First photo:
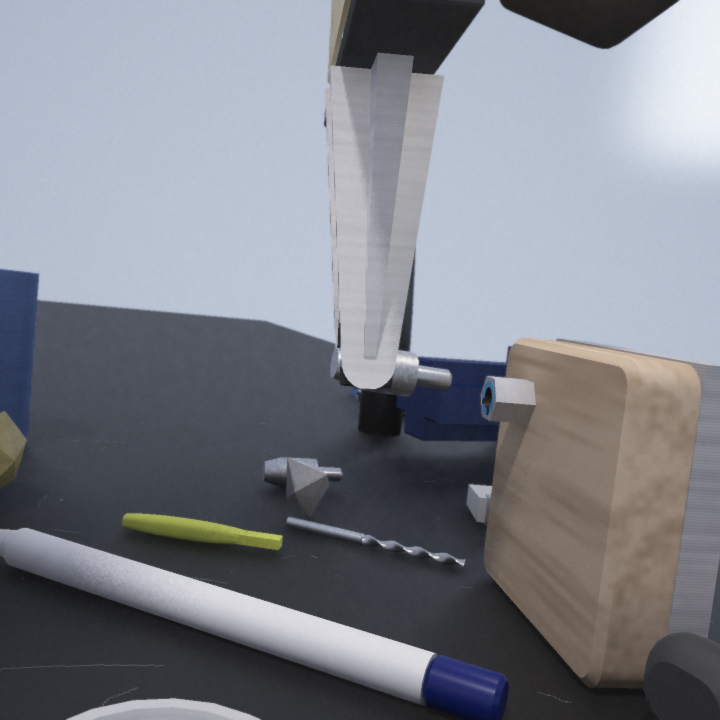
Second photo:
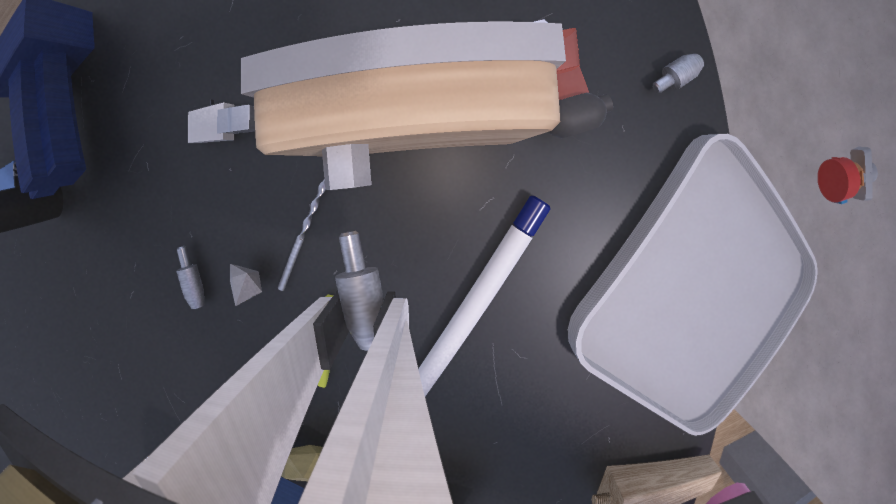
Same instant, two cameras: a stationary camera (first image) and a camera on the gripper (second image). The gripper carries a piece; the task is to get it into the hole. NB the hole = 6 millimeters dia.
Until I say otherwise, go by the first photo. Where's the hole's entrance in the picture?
[488, 398]

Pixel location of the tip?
[448, 380]

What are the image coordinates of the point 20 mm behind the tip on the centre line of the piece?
[378, 369]

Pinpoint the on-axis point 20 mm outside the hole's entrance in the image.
[416, 391]

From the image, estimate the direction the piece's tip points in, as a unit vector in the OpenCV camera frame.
[0.95, 0.15, 0.26]

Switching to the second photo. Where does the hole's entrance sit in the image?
[348, 187]

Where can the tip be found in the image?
[348, 231]

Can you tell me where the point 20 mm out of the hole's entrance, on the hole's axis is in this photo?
[355, 259]

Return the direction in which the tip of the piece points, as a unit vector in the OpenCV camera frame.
[-0.16, -0.97, -0.17]

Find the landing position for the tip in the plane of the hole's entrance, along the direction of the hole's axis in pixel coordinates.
[343, 188]

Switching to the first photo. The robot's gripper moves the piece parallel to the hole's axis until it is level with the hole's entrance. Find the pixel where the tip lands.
[489, 384]

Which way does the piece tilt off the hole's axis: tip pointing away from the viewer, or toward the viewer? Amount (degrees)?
6 degrees away

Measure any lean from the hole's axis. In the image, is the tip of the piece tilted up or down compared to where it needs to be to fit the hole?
down

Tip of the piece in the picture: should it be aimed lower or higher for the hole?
higher

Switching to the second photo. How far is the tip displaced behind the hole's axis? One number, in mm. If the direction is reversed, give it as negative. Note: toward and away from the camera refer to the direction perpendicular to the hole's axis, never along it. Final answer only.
-4

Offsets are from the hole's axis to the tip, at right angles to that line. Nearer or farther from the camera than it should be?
nearer
